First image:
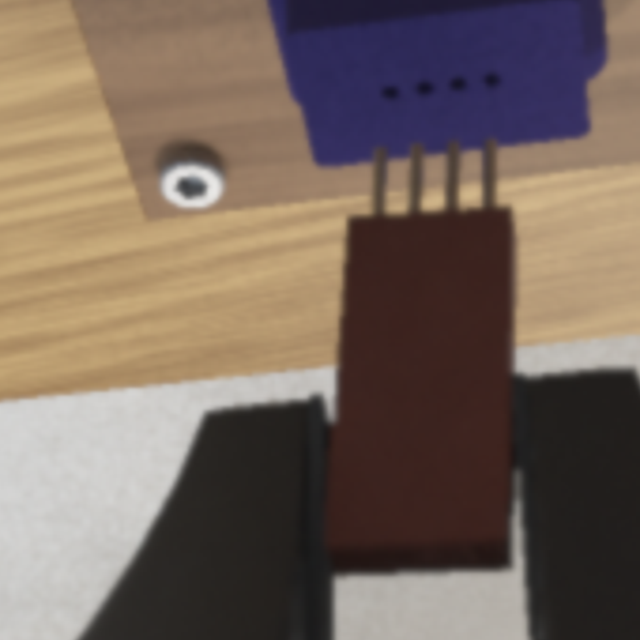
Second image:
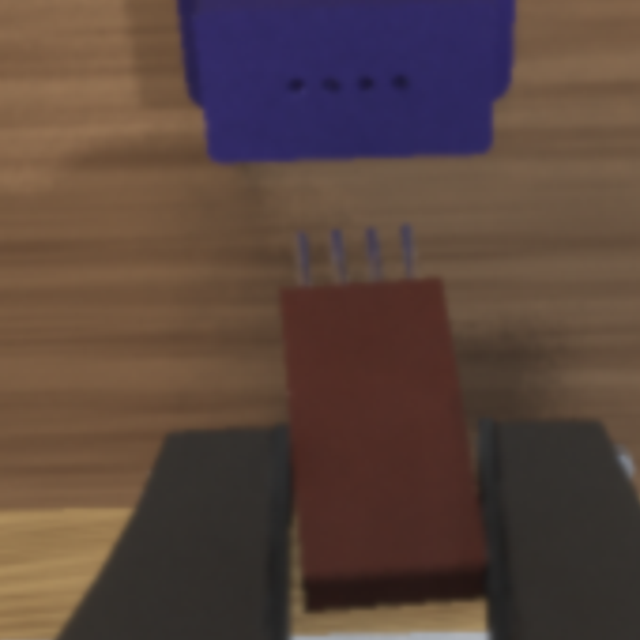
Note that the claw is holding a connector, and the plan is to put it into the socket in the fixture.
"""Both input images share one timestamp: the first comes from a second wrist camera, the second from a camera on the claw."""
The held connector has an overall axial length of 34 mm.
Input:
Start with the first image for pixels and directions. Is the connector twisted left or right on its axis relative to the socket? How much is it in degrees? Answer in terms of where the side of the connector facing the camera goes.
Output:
0 degrees
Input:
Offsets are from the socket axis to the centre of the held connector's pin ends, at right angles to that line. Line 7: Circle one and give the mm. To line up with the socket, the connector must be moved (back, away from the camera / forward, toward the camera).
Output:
Back, away from the camera, 4.6 mm
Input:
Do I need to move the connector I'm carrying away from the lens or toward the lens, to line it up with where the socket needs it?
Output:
I need to move it away from the lens.
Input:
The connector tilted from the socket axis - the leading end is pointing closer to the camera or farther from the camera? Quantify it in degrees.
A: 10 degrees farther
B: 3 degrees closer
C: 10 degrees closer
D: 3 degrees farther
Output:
B
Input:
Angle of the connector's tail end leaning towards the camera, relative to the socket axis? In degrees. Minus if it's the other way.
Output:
-3
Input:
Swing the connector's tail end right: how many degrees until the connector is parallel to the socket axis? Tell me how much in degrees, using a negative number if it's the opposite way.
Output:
3
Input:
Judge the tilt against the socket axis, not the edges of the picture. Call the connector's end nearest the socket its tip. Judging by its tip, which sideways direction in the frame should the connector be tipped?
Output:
Left
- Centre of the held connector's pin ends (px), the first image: (435, 147)
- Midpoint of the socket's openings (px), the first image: (441, 87)
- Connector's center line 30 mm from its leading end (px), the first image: (421, 510)
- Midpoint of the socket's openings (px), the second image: (347, 85)
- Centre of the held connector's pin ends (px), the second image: (353, 233)
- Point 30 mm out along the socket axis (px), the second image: (351, 381)
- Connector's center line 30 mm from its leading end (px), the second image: (390, 545)
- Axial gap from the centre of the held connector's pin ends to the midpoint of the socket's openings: 11.0 mm
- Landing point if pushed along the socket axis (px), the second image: (351, 134)
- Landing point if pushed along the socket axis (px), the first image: (431, 40)
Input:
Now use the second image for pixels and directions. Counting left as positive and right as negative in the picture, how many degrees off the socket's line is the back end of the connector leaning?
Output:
-4°
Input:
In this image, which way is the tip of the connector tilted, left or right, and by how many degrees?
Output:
Left, 4 degrees
